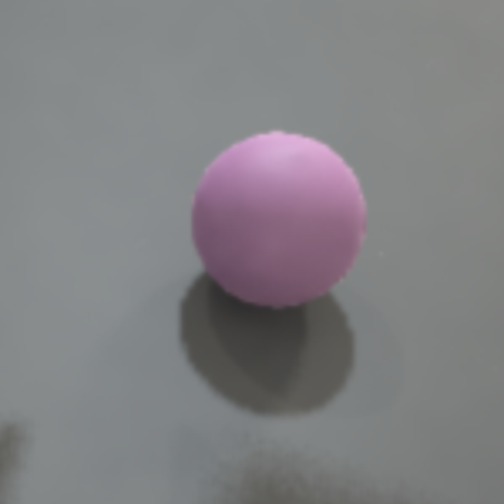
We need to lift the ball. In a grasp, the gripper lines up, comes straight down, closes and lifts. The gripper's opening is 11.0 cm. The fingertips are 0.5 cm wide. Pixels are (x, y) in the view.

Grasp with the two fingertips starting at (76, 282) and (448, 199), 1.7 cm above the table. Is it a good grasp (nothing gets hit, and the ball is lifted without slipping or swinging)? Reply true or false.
true
